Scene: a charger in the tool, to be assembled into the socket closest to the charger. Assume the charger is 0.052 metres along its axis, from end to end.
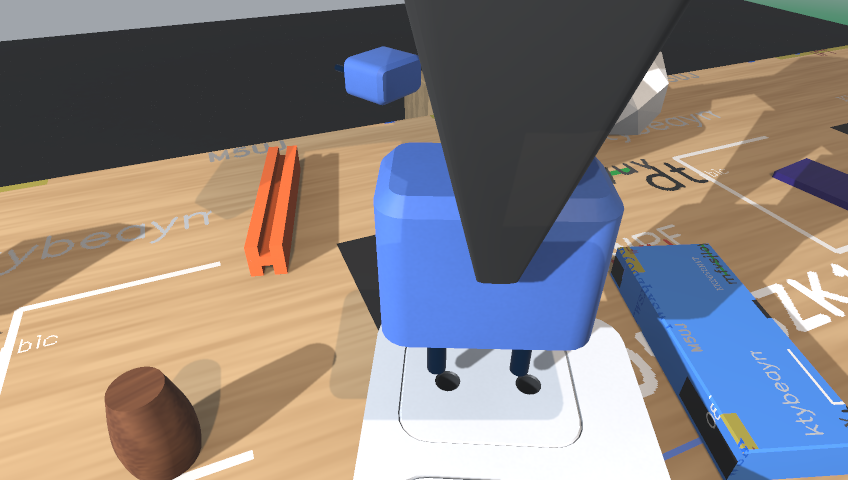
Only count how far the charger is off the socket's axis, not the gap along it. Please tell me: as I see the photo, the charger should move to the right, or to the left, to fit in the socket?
To the right
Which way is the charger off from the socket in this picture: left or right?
left
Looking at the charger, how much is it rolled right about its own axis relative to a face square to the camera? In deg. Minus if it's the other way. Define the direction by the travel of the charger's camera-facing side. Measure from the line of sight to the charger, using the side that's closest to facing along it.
7
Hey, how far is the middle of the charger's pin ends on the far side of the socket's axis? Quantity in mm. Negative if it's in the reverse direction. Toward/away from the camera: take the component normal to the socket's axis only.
-1
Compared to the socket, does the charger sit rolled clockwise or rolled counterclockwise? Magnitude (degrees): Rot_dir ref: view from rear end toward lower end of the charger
counterclockwise, 1°
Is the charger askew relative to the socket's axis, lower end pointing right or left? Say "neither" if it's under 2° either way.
neither
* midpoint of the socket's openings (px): (487, 382)
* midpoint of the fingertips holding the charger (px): (489, 225)
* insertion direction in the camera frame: [0.00, 0.81, 0.59]
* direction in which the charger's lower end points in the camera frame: [0.00, 0.81, 0.59]
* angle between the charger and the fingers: 0°
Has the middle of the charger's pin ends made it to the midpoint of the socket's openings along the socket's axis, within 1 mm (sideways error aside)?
no
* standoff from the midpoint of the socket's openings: 5 mm
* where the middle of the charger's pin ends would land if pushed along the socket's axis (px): (476, 382)
